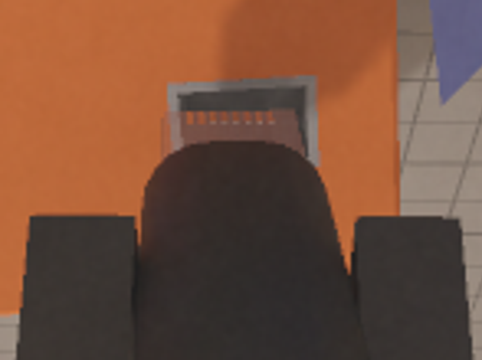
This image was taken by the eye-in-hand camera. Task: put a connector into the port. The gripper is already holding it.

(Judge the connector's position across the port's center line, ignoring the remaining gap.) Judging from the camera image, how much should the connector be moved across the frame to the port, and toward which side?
1.4 mm toward the right

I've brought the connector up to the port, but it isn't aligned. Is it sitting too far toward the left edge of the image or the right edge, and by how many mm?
The left edge, 1.4 mm

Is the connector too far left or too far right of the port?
left

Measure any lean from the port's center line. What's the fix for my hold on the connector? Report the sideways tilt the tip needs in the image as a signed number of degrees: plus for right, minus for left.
2°

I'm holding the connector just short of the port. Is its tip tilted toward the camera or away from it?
Toward the camera.

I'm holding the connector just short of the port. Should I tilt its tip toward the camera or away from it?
Away from the camera.

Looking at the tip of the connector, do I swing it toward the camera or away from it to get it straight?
Away

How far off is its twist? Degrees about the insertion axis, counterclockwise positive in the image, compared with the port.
-4

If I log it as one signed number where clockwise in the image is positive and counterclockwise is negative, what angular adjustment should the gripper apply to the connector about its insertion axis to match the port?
-4°
